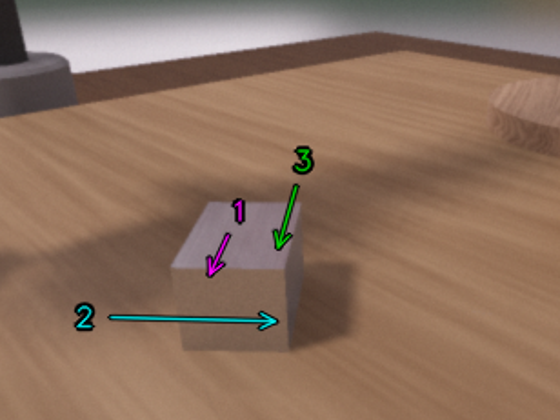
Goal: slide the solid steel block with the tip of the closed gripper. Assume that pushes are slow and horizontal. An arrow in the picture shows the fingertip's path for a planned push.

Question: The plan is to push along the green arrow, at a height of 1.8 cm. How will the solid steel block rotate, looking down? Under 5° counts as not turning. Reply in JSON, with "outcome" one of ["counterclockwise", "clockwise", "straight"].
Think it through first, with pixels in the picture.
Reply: The push goes from (296, 186) to (278, 247).
In the picture, it goes mostly down.
The center of mass is at (245, 271). Projected to the push's height, it's at (244, 253).
The push's line passes right of the center of mass.
Pushing down, right of the center of mass, turns it clockwise.
Answer: {"outcome": "clockwise"}
